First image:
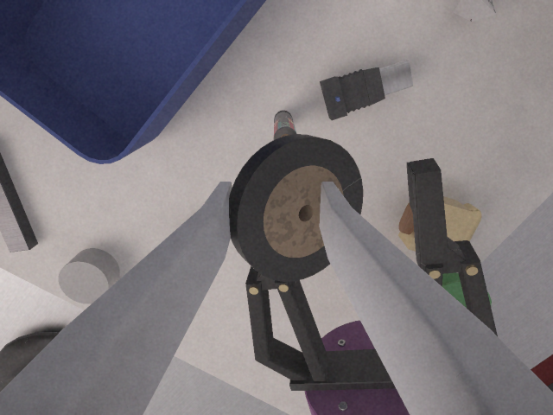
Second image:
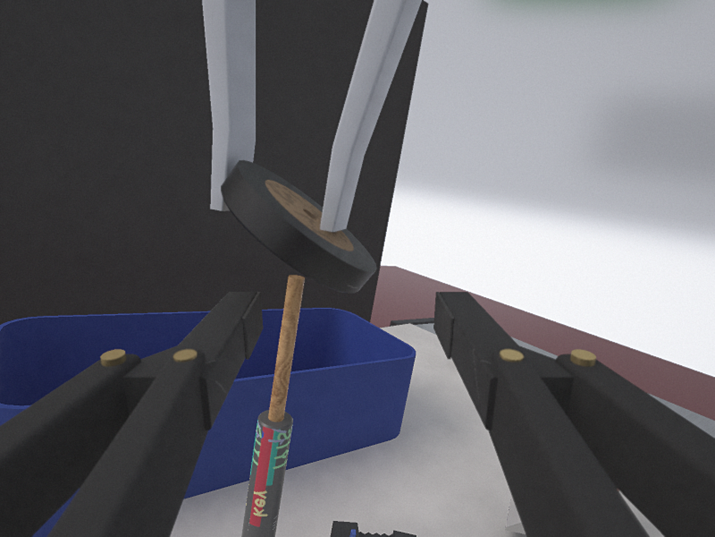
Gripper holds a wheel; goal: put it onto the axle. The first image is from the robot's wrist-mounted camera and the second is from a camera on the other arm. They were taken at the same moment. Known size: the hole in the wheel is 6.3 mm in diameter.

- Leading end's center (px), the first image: (292, 205)
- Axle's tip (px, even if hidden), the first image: (288, 164)
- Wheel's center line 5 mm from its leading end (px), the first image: (299, 209)
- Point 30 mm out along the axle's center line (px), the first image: (291, 187)
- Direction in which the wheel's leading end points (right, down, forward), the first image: [-0.50, -0.30, 0.82]
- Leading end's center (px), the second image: (293, 237)
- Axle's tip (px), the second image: (296, 277)
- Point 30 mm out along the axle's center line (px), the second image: (309, 190)
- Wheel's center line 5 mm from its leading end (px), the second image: (303, 225)
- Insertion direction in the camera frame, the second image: [-0.16, 0.97, 0.18]
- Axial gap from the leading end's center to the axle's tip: 15 mm
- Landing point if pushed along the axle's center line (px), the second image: (286, 283)
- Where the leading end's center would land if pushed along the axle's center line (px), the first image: (290, 192)
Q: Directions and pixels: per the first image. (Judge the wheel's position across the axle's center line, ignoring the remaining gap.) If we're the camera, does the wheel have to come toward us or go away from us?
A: toward us
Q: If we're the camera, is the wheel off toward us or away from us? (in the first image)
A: away from us
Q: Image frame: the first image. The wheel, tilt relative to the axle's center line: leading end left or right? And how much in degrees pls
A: 30 deg left
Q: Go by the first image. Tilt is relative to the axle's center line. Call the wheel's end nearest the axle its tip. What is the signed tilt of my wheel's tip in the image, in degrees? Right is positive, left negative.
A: -30°
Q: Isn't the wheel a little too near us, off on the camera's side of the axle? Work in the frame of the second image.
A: Yes
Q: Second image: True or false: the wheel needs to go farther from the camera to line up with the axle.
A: True
